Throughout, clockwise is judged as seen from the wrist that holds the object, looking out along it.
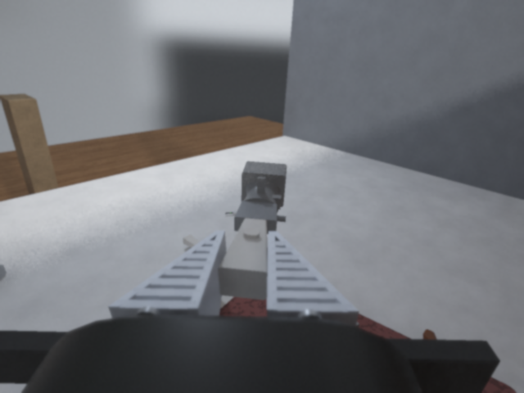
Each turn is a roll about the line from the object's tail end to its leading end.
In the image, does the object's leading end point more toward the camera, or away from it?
Away
